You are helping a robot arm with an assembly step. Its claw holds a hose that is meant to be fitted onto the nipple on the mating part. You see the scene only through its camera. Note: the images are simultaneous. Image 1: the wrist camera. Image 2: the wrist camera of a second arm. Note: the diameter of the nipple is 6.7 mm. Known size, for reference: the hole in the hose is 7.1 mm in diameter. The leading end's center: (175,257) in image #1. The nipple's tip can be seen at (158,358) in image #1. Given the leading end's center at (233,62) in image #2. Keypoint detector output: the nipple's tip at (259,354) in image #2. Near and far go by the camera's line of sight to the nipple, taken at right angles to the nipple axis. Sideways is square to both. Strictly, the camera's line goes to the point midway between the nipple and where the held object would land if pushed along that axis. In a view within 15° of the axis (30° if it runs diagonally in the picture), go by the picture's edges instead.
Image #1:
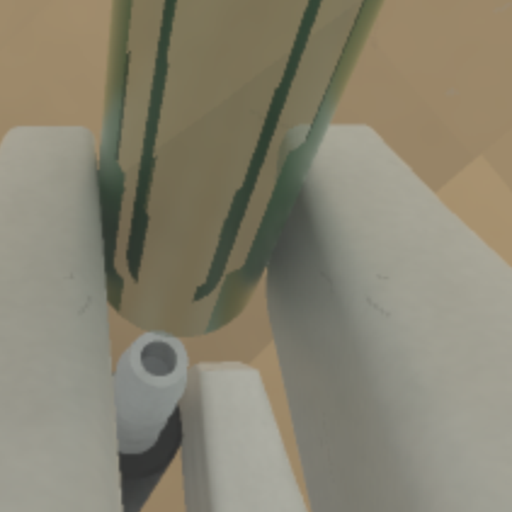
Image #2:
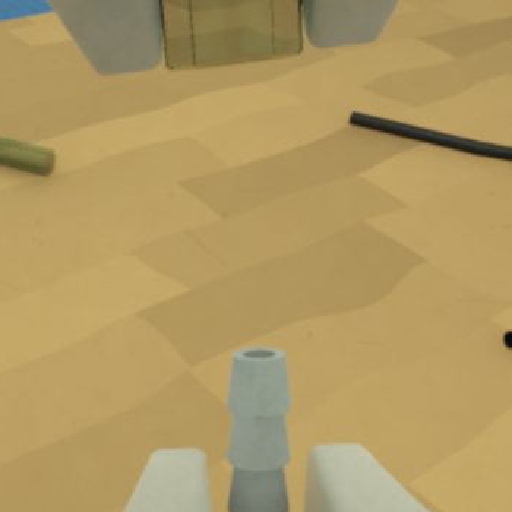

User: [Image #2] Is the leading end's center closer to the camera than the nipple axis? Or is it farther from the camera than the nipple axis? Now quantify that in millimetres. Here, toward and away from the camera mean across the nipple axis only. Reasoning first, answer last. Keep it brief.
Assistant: Image #2: leading end at (233,62), nipple at (259,354)
Image #1: leading end at (175,257), nipple at (158,358)
Let g be the gap along the axis, d the offset away from image #2's camera, and s the offset to the right in image #2
s ≈ -2.4 mm
In image #2 it looks 25.8 mm out along the axis: 0.96 g + 0.26 d = 25.8
In image #1 it looks 7.1 mm out along the axis: 0.32 g + 0.87 d + 0.38 s = 7.1
Solving: g = 27.1 mm, d = -0.8 mm
=> Closer, 0.8 mm
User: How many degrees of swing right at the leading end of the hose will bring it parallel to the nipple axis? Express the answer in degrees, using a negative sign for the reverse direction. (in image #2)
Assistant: -3
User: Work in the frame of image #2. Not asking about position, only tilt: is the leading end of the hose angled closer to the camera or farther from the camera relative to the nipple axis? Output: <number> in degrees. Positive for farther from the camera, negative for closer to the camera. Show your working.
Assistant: If it were straight, the hose would be seen about 94° from end-on
It's seen about 92° from end-on
Its tail end leans 94 - 92 = 2° closer to the camera, so its leading end points farther from the camera
=> 2
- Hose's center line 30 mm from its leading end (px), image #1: (224,64)
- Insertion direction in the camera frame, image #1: [0.00, 0.45, 0.89]
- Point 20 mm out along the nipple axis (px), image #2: (260,144)
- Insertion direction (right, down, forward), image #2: [0.05, 0.93, 0.36]
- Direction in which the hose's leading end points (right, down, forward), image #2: [0.11, 0.92, 0.38]
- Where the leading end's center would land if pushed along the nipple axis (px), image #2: (235,356)
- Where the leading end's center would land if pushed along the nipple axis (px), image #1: (132,363)
